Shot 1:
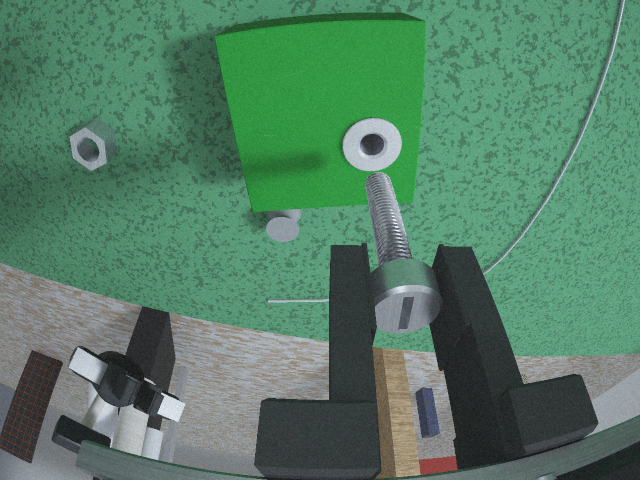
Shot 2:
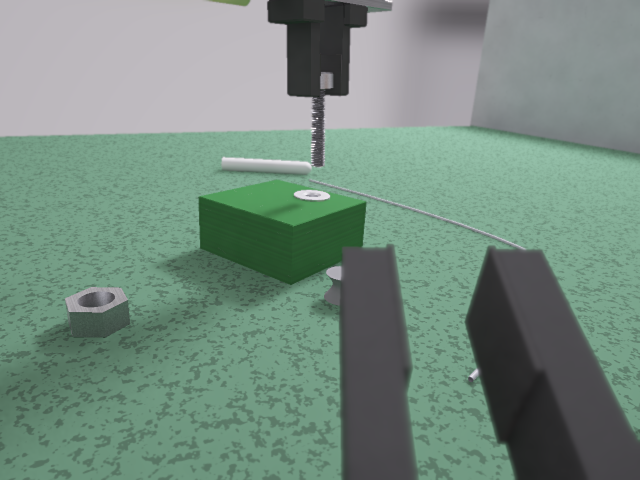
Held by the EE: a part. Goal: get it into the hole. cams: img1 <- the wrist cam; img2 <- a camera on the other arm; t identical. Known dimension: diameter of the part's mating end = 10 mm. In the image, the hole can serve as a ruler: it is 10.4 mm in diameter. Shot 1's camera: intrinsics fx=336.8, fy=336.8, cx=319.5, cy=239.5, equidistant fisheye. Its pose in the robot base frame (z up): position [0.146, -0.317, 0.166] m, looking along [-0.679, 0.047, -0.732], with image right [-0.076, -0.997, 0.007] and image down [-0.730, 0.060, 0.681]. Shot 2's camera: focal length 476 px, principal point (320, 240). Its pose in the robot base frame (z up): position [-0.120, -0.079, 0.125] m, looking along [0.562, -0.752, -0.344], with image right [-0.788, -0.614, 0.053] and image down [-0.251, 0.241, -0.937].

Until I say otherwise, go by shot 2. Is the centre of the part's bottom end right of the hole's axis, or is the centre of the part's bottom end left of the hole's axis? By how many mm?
right, 3 mm
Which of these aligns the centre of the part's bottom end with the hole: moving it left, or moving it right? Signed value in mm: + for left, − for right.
+3
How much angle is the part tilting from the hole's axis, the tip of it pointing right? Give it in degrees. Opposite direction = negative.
+3
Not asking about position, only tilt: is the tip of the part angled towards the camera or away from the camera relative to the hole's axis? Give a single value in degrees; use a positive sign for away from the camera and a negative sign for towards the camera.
0
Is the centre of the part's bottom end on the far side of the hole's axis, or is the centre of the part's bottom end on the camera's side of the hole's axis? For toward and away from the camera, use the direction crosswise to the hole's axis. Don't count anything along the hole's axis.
camera's side
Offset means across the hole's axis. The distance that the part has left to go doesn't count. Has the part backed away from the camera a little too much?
No
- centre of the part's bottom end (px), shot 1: (377, 182)
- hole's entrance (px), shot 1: (372, 146)
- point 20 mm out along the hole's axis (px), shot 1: (379, 170)
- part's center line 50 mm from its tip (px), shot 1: (399, 282)
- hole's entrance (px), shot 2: (311, 194)
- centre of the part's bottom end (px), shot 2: (317, 166)
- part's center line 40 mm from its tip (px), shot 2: (318, 105)
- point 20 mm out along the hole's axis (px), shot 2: (313, 166)
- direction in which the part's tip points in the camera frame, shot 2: [-0.01, 0.94, 0.34]
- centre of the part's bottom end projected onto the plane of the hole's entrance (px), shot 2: (316, 196)
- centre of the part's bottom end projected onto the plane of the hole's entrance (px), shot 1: (370, 155)
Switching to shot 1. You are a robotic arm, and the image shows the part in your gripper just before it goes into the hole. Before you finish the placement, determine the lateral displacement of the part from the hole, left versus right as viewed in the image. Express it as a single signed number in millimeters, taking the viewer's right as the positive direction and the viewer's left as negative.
-2 mm
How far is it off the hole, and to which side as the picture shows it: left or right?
2 mm to the left
